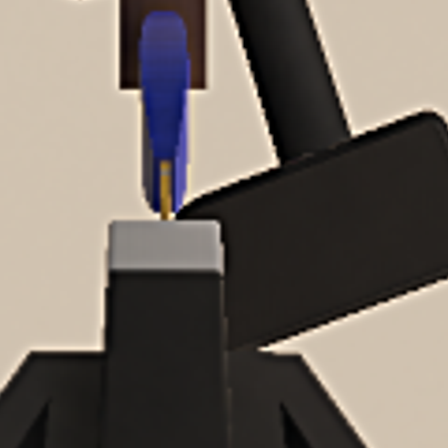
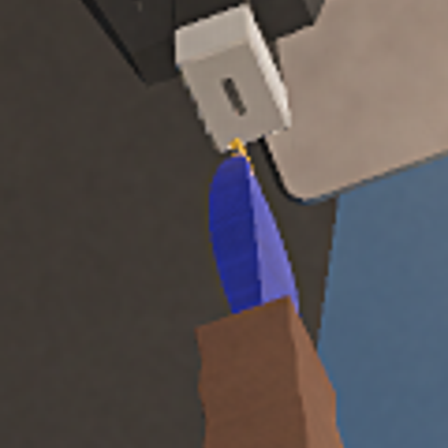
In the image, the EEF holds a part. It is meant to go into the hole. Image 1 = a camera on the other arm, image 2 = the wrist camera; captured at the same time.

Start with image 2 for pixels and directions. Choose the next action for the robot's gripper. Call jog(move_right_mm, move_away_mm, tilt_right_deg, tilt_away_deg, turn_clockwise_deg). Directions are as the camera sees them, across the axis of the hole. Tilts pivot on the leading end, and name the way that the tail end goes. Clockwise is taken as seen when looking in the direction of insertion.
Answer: jog(0.0, 0.1, 0, 0, 0)
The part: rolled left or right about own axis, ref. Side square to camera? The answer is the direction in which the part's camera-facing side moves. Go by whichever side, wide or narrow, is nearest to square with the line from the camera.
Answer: Left
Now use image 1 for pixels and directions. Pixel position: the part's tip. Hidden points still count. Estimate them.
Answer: [165, 223]
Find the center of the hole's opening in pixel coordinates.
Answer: [164, 286]
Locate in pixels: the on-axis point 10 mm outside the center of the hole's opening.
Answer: [164, 210]
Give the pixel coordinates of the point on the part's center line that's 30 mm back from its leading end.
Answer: [163, 41]
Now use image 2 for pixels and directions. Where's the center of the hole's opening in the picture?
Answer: [234, 97]
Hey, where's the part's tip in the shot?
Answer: [240, 144]
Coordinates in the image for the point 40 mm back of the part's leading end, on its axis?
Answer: [275, 442]
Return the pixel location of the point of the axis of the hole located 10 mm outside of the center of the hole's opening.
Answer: [241, 155]
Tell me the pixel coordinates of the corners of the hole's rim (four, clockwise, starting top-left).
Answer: [220, 81], [231, 77], [247, 112], [236, 116]
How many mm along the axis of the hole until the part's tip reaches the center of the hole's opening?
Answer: 8.4 mm
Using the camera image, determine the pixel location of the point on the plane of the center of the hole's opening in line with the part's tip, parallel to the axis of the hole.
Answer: [234, 95]
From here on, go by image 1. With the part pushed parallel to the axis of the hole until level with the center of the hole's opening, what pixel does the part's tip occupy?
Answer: [165, 287]
